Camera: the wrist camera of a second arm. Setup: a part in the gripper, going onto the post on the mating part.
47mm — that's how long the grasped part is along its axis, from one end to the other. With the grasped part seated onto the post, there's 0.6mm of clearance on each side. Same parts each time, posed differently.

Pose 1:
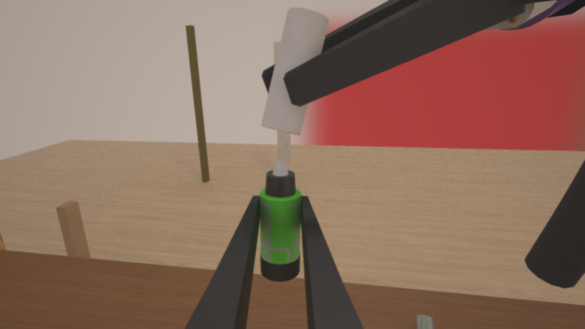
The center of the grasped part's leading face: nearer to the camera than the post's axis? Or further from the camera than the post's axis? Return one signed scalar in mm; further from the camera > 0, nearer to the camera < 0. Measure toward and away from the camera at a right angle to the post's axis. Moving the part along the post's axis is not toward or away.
0.0

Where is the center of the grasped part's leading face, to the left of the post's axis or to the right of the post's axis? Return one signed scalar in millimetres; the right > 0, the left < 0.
0.1

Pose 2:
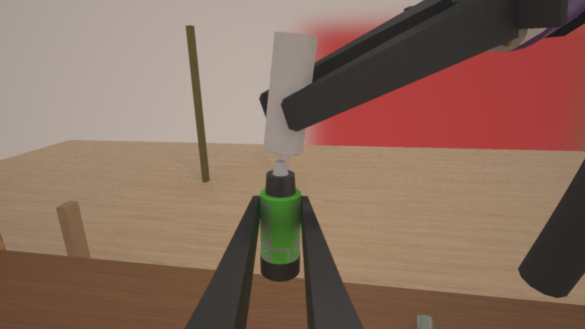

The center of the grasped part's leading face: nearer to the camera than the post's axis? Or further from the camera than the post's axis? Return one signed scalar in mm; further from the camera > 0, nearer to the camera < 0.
1.4

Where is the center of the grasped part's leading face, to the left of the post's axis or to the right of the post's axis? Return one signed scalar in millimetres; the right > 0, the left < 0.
1.0

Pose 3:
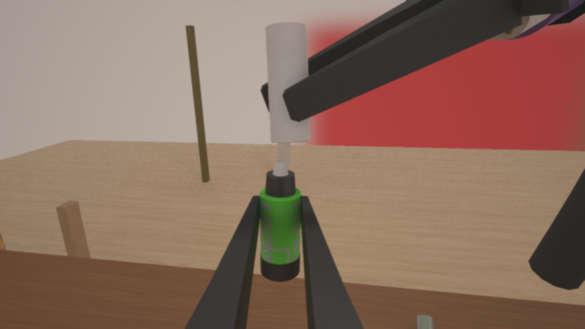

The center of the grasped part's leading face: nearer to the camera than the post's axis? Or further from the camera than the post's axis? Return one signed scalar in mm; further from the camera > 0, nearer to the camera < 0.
2.4

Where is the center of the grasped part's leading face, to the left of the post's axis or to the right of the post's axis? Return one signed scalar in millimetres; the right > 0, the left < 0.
4.3
